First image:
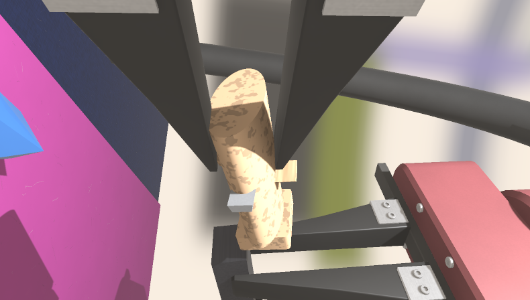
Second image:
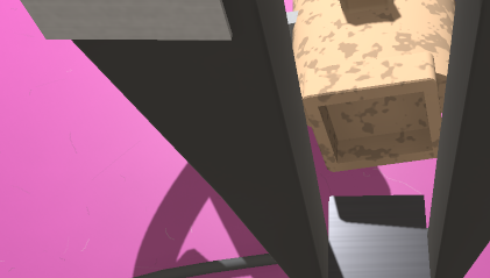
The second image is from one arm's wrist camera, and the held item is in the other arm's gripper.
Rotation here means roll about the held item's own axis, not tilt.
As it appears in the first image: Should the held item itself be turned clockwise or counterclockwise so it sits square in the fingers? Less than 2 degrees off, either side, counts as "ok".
Counterclockwise
